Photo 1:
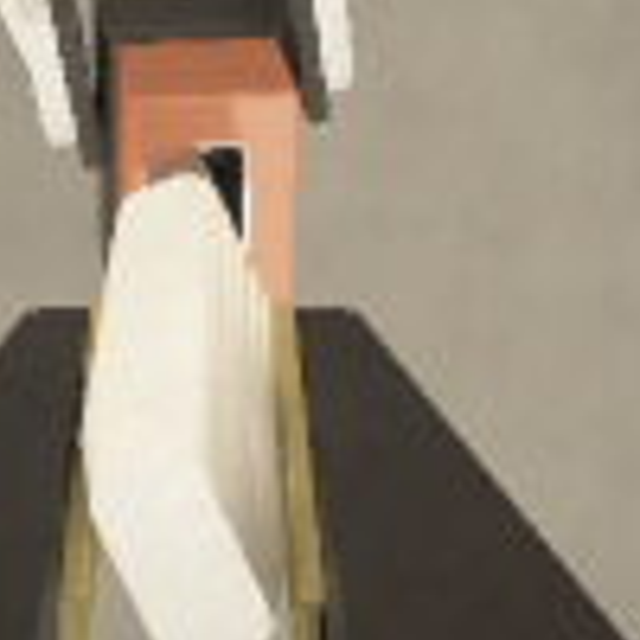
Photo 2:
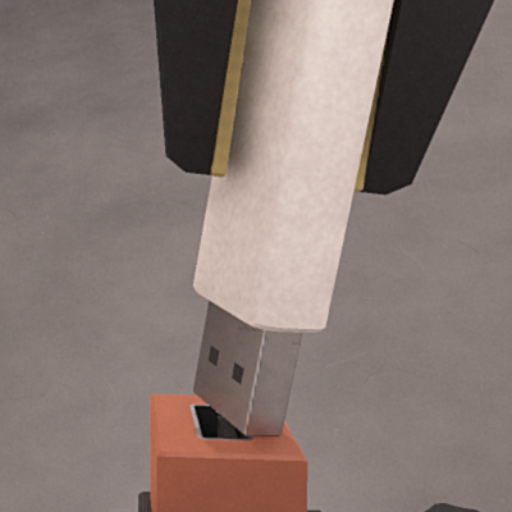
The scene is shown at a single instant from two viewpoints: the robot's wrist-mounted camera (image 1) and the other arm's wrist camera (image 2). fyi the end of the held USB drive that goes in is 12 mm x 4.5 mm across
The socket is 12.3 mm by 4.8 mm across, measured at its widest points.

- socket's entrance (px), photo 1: [215, 212]
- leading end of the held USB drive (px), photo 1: [199, 212]
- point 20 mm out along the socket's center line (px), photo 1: [251, 330]
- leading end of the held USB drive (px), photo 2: [234, 413]
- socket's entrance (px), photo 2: [219, 421]
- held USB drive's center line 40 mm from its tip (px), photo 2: [305, 44]
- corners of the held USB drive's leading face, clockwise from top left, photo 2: [191, 392], [226, 392], [282, 437], [244, 437]
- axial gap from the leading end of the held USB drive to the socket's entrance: 1.1 mm
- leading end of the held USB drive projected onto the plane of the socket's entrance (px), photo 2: [234, 423]
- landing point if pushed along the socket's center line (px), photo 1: [198, 206]

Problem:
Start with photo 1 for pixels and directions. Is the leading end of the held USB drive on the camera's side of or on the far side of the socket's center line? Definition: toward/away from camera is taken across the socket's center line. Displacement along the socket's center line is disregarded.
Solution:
camera's side

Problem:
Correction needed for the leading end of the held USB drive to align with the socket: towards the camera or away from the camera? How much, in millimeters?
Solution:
away, 1.0 mm

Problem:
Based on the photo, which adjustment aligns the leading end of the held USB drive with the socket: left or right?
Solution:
right

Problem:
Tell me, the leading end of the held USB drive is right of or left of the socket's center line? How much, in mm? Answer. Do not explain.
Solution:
left, 1.3 mm

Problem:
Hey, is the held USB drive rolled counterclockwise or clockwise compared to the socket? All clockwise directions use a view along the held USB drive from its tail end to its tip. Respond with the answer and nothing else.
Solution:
counterclockwise

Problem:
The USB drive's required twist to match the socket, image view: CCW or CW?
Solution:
CW

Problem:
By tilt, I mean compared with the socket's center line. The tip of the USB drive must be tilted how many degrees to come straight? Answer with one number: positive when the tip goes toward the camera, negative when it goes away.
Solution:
+7°

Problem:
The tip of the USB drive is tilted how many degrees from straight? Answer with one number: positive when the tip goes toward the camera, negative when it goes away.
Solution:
-7°

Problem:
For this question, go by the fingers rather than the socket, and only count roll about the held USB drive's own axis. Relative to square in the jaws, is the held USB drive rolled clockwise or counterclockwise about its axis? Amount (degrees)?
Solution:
counterclockwise, 23°
